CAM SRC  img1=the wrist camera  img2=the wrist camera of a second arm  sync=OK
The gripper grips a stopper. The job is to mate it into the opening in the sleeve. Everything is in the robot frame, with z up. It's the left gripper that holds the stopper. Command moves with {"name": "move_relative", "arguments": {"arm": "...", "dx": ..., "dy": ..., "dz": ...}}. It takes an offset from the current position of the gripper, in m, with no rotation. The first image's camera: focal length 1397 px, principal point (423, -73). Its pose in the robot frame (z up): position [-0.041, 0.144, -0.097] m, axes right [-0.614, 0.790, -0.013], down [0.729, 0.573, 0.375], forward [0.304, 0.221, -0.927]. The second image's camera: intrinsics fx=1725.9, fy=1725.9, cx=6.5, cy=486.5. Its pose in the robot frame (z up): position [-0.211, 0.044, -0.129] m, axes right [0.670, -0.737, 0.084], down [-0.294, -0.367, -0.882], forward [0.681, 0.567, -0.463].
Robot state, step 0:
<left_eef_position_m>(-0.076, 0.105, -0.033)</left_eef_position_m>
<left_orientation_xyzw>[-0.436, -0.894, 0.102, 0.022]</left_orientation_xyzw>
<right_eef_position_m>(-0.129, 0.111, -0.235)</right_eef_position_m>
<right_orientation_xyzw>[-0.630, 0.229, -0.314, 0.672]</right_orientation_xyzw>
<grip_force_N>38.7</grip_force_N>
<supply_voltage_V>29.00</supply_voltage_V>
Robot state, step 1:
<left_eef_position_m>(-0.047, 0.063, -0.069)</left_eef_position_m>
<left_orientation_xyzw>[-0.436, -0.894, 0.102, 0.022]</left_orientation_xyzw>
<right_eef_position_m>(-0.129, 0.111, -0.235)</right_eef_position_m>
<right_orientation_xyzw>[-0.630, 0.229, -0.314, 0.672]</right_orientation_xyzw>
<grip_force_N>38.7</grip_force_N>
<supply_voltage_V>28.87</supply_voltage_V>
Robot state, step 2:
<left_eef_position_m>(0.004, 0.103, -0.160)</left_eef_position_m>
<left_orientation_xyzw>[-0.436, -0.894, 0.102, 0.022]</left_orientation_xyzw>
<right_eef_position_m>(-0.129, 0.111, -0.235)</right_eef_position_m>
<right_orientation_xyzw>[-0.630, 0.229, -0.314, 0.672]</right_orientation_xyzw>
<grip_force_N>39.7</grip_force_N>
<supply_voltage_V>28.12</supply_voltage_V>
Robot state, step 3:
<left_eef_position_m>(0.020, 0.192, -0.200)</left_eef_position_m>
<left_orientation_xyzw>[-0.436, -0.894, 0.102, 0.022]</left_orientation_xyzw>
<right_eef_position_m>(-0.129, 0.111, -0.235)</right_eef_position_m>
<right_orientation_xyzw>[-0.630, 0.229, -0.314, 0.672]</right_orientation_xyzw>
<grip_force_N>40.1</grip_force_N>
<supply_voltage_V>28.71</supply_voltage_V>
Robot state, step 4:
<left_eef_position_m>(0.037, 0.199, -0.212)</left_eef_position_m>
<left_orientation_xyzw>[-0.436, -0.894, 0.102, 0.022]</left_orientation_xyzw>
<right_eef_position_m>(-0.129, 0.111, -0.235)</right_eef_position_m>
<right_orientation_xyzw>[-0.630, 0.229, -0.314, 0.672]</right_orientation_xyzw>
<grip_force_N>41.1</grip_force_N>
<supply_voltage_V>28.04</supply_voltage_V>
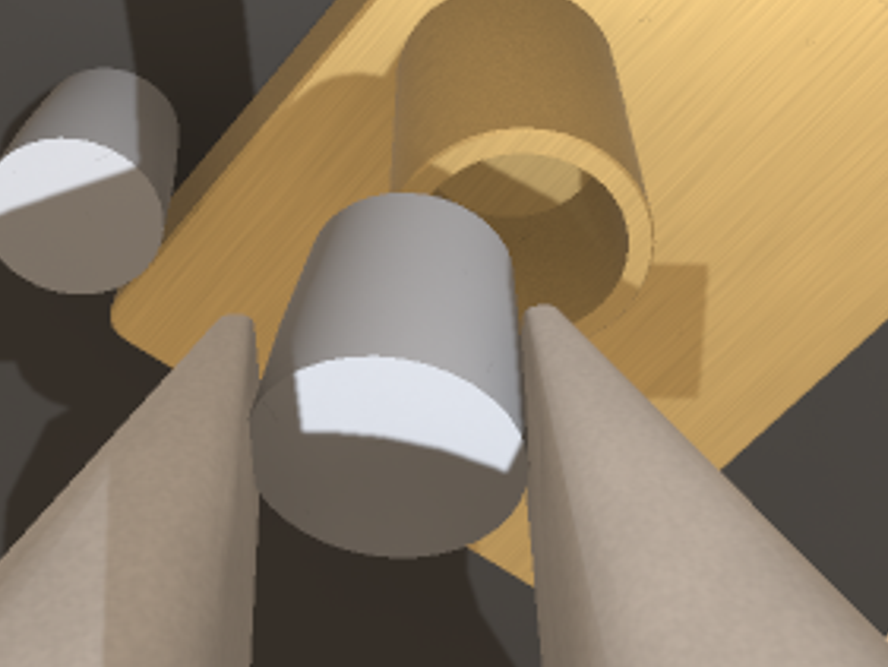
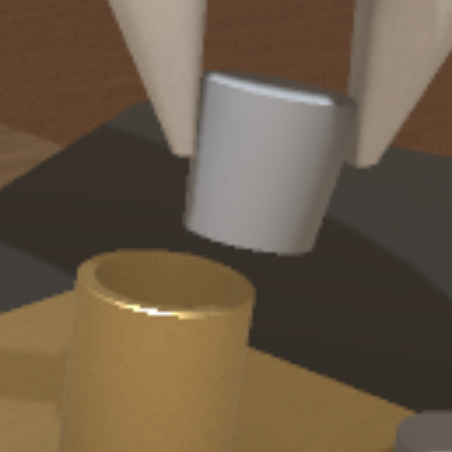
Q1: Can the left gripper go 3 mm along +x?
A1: {"name": "move_relative", "arguments": {"arm": "left", "dx": 0.003, "dy": 0.000, "dz": 0.000}}
